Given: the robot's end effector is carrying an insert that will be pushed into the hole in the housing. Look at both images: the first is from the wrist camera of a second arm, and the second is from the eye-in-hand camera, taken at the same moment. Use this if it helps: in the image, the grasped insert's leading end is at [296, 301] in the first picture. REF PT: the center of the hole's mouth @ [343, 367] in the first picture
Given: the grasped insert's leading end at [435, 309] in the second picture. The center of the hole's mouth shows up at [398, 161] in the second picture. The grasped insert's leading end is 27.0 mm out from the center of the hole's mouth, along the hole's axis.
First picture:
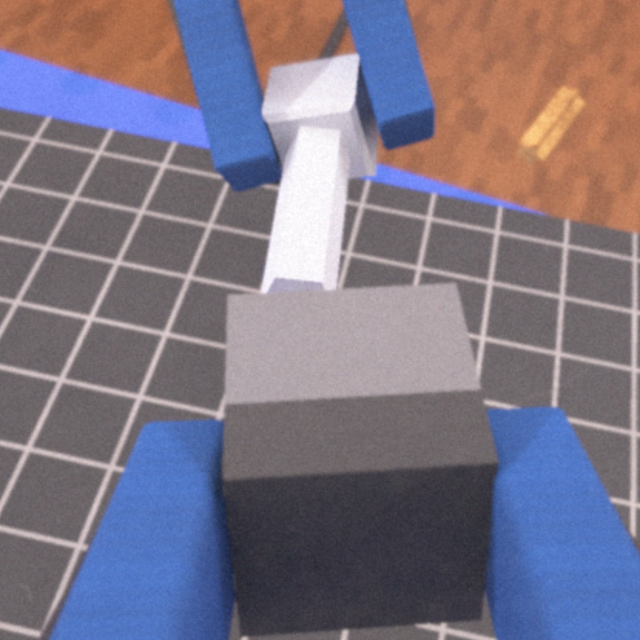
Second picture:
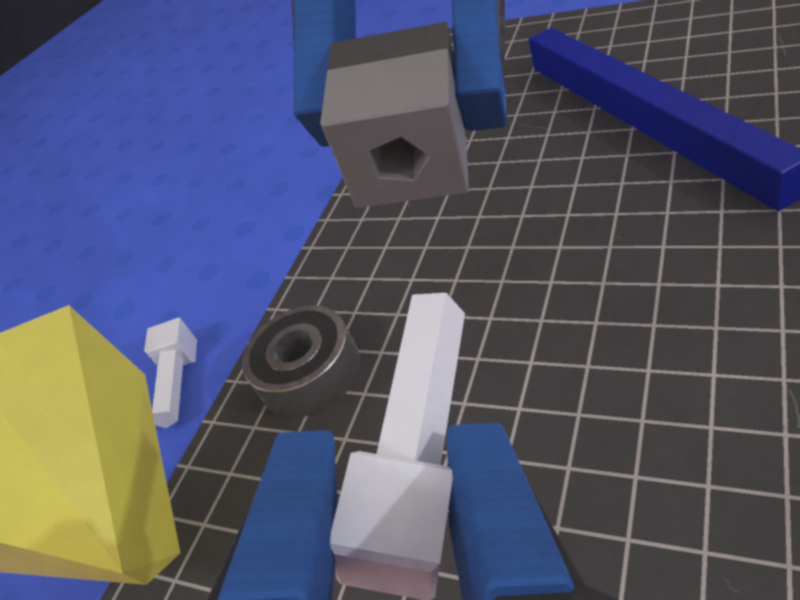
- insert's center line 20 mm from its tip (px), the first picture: [310, 207]
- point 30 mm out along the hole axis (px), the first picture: [328, 211]
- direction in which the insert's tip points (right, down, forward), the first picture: [-0.07, 0.65, -0.75]
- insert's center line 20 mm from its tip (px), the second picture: [417, 400]
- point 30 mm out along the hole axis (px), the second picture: [393, 284]
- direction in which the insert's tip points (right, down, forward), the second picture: [0.18, -0.77, 0.62]
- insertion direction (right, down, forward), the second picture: [0.02, -0.82, 0.57]
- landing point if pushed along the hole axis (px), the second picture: [434, 202]
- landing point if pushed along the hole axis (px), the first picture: [304, 449]
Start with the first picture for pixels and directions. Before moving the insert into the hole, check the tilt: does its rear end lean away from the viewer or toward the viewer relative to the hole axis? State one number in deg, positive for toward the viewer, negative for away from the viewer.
+5
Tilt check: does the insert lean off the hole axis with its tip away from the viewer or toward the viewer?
away
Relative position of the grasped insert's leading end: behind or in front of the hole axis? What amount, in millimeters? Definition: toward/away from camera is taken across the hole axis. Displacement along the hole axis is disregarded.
behind, 13.0 mm
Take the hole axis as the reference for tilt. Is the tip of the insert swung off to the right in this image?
No.
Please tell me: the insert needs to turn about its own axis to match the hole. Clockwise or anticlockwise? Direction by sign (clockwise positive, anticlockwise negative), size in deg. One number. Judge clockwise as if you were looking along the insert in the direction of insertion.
-13
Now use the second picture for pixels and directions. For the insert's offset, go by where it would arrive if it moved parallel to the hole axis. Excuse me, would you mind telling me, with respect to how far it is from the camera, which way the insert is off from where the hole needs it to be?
Too far from the camera
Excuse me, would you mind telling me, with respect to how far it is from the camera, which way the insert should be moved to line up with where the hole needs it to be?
Nearer the camera
